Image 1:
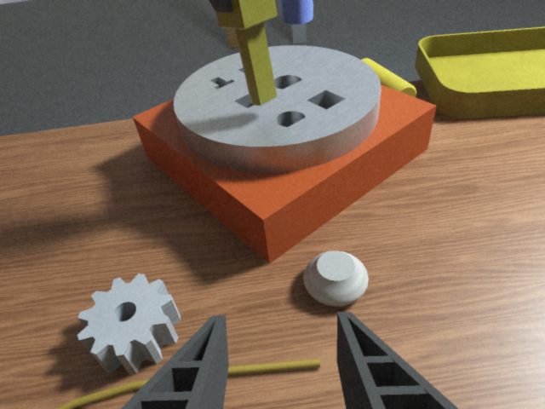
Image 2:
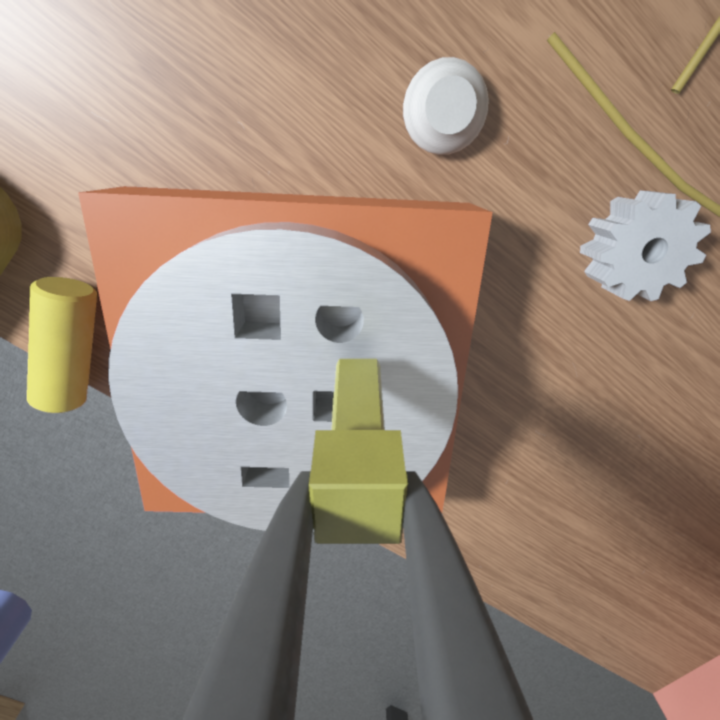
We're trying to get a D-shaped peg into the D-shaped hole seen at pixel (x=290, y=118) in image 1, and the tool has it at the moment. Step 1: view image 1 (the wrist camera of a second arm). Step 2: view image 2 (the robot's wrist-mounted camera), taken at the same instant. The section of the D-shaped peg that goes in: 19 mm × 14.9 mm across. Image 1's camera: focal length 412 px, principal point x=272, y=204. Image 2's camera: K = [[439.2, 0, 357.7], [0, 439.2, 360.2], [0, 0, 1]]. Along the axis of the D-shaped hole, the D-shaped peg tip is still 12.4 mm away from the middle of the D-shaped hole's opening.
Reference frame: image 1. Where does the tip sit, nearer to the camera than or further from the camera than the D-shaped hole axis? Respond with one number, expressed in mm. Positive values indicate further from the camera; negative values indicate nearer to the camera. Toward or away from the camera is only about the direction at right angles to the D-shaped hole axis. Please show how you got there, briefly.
Image 1: tip at x=264, y=100, D-shaped hole at x=290, y=118
Image 2: tip at x=358, y=368, D-shaped hole at x=339, y=320
Let g be the gap along the axis, d the offset away from image 1's camera, and s the offset to the right in image 1
s ≈ -17.4 mm
In image 1 it looks 14.3 mm out along the axis: 0.86 g + 0.52 d + 0.02 s = 14.3
In image 2 it looks 9.6 mm across the axis (right is positive): -0.58 d - 0.81 s = 9.6
Solving: g = 12.3 mm, d = 7.7 mm
Answer: 7.7

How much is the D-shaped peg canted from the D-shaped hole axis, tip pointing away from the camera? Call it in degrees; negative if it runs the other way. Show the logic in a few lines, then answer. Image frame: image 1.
If it were straight, the D-shaped peg would be seen about 62° from end-on
It's seen about 69° from end-on
Its rear end leans 69 - 62 = 7° further from the camera, so its tip points nearer to the camera
Answer: -7
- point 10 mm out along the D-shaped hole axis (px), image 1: x=289, y=106
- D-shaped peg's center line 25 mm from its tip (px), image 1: x=256, y=64
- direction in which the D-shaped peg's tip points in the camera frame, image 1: [0.18, 0.80, 0.58]
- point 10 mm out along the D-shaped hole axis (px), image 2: x=338, y=328
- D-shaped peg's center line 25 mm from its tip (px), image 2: x=358, y=406
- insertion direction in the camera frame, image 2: [-0.01, -0.42, 0.91]
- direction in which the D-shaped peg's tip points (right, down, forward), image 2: [0.00, -0.56, 0.83]
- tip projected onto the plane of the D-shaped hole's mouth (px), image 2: x=357, y=356
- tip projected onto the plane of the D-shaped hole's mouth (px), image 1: x=265, y=115
